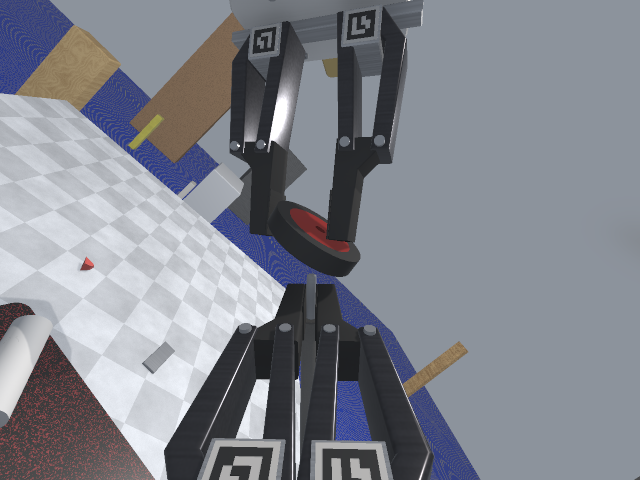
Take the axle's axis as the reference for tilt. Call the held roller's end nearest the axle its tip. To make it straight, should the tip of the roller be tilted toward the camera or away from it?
The tip should be tilted 13° toward the camera.
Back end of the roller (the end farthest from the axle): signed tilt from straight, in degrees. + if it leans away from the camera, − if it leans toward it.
-13°
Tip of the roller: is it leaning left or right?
Left.
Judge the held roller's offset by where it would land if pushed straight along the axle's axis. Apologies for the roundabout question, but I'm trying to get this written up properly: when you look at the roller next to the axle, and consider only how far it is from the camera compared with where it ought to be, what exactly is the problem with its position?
It's too close to the camera
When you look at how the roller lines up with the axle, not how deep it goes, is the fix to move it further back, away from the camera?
Yes
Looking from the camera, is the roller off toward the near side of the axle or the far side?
Near side
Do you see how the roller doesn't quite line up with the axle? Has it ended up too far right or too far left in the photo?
It's ended up too far left.
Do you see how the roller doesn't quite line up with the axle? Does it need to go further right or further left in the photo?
It needs to go further right.
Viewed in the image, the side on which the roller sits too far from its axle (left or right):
Left
